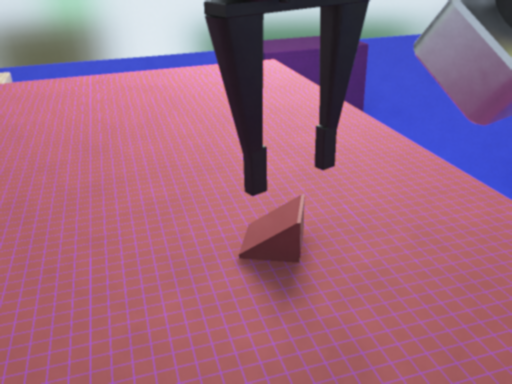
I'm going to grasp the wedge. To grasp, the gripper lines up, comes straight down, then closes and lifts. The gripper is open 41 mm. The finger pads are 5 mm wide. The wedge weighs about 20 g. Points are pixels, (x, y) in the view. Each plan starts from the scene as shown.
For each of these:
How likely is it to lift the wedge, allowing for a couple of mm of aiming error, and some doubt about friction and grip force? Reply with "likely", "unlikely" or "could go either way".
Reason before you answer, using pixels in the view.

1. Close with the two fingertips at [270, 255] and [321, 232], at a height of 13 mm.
Way in: clear.
The fingers overlap it by 15 mm from their tips.
They meet a corner or a slope.
That's too steep for friction to hold.
Answer: unlikely

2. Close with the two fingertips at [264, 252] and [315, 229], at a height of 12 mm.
Way in: clear.
The fingers overlap it by 16 mm from their tips.
They meet a corner or a slope.
That's too steep for friction to hold.
Answer: unlikely
